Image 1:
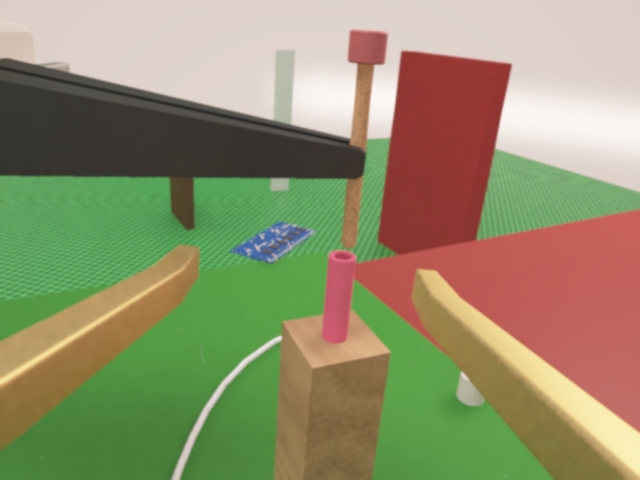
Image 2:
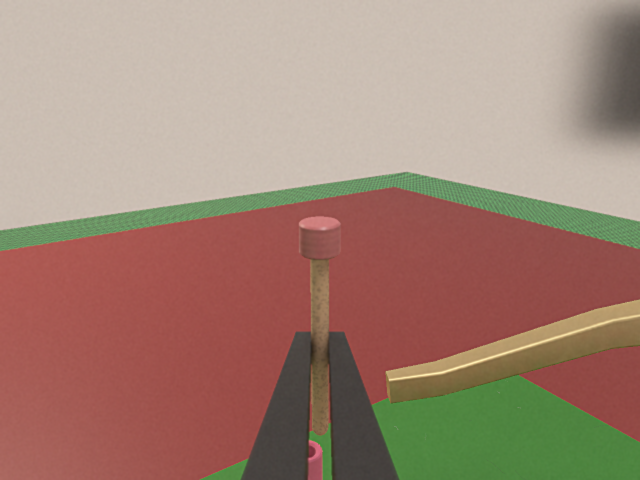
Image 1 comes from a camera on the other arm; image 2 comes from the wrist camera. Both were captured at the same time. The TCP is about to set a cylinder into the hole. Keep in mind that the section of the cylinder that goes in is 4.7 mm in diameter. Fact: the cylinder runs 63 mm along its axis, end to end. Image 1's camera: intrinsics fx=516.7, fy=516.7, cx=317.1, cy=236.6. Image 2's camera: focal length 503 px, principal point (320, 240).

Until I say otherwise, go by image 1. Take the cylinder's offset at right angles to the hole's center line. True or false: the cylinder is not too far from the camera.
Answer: True
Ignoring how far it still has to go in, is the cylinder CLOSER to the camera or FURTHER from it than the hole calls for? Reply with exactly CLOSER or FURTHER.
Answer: CLOSER
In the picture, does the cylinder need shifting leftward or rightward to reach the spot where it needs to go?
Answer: It needs shifting leftward.
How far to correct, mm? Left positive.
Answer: 1.6 mm
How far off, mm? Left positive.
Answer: -1.6 mm
